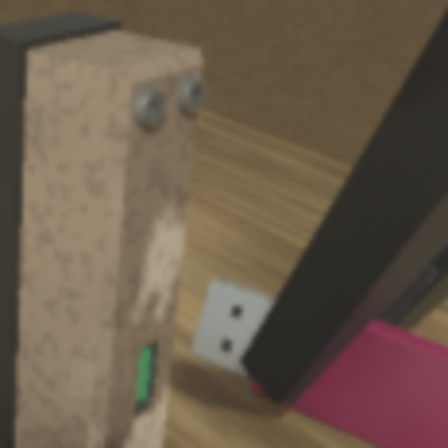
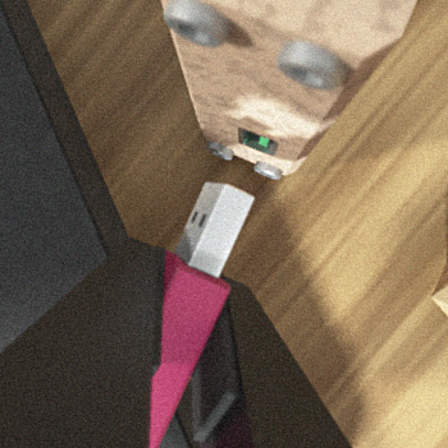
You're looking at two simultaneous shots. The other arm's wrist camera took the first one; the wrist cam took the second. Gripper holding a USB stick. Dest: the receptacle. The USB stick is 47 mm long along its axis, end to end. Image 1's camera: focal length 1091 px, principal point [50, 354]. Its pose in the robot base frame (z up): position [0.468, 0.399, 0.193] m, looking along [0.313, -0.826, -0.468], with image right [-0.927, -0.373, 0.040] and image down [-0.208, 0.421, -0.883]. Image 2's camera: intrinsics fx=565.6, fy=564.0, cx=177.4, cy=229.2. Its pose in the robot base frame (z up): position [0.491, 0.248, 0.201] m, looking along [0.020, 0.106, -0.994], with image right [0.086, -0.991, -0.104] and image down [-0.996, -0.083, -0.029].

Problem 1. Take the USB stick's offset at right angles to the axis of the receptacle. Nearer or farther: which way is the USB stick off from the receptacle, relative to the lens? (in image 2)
Nearer

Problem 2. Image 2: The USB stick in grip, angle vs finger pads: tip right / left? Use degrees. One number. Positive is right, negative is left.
1

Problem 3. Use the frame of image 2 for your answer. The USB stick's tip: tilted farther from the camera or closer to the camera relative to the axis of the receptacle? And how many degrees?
closer, 1 deg

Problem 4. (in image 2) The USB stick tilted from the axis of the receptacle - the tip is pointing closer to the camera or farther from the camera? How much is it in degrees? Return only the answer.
closer, 1 deg

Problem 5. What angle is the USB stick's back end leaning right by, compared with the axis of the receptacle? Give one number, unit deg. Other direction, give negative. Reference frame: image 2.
-1

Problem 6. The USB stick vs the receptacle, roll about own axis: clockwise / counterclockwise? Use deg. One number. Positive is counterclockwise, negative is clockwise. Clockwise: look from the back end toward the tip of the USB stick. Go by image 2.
-18

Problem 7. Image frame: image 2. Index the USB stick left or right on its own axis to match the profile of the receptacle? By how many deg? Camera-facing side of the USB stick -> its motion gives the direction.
left, 18 deg

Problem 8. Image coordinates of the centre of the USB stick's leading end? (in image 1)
[207, 316]

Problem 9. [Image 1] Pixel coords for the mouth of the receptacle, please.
[146, 377]

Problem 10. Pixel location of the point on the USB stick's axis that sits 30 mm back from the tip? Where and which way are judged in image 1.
[388, 386]

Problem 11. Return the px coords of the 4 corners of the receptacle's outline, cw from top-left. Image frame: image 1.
[140, 348], [159, 338], [152, 404], [134, 416]

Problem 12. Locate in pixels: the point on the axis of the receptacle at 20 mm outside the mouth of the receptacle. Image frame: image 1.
[251, 421]

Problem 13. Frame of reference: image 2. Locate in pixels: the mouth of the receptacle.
[257, 142]

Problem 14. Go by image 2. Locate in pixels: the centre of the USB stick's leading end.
[229, 188]

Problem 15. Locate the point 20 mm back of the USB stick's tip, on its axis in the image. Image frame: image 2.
[171, 316]

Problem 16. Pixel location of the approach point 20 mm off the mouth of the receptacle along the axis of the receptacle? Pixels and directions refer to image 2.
[210, 251]

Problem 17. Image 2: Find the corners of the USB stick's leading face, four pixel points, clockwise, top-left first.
[205, 181], [226, 183], [256, 197], [231, 193]

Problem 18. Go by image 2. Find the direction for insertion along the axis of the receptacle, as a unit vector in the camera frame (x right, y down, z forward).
[0.39, -0.92, -0.01]

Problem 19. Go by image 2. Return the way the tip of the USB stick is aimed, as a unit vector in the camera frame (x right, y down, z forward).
[0.41, -0.91, -0.03]

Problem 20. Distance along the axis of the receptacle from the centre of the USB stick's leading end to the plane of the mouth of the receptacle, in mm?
10.2 mm

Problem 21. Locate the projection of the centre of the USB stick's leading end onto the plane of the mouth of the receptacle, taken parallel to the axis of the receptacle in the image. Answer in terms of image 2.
[257, 121]

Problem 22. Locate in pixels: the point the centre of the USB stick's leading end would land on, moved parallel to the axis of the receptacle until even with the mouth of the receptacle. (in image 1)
[152, 296]
